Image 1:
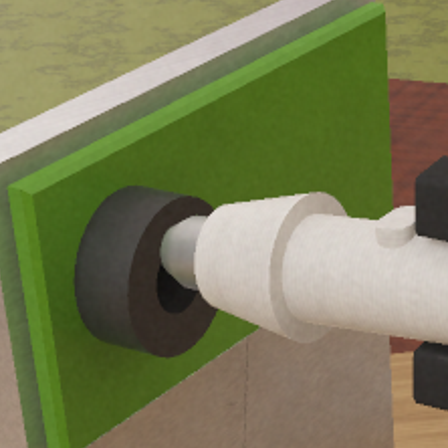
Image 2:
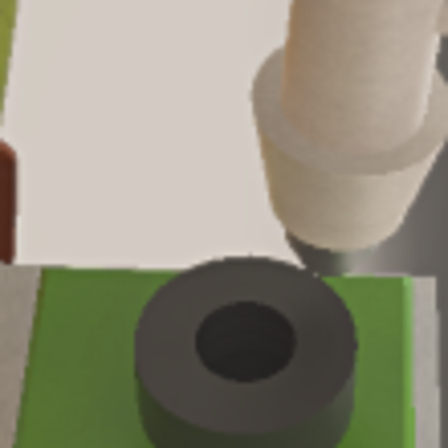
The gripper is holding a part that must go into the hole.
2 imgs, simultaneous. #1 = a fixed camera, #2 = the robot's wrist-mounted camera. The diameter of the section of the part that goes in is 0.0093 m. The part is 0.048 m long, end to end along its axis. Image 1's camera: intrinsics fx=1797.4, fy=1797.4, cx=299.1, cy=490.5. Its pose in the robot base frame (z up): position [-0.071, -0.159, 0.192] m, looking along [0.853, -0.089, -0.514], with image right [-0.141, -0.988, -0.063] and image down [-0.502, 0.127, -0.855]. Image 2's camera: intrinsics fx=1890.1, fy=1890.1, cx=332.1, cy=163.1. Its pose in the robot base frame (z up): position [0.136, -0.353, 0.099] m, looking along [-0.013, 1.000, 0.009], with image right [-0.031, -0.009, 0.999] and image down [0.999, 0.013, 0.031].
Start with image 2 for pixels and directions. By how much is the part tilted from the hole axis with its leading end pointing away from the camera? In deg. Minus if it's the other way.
0

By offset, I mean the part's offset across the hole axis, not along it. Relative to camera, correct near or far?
Near

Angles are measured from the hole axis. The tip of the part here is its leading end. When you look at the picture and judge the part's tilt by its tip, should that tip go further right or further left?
The tip should go further right.

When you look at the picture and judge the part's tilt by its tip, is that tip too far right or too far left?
The tip is too far left.

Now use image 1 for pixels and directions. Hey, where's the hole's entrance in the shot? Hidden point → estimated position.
[179, 277]

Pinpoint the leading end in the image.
[176, 249]

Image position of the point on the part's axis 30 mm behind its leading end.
[373, 276]

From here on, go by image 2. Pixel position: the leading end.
[328, 252]

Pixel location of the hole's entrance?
[245, 341]

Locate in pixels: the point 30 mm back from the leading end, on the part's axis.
[363, 29]

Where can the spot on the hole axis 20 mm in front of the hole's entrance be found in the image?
[244, 205]

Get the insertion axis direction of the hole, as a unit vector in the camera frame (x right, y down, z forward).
[-0.03, 0.68, 0.73]

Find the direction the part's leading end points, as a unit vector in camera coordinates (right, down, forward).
[-0.10, 0.68, 0.73]

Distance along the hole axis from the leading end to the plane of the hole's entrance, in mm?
5.7 mm

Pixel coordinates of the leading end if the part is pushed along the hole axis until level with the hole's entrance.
[327, 289]

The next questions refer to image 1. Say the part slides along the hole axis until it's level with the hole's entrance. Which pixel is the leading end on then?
[141, 241]
